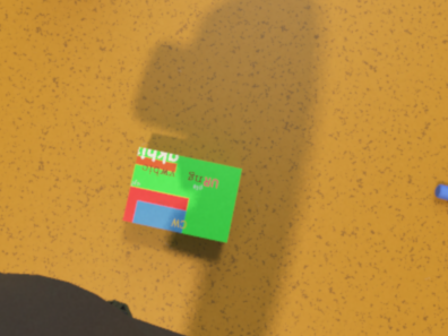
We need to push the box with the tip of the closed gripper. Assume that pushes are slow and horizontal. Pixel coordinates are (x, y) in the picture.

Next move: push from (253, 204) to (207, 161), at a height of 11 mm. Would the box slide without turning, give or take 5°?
No
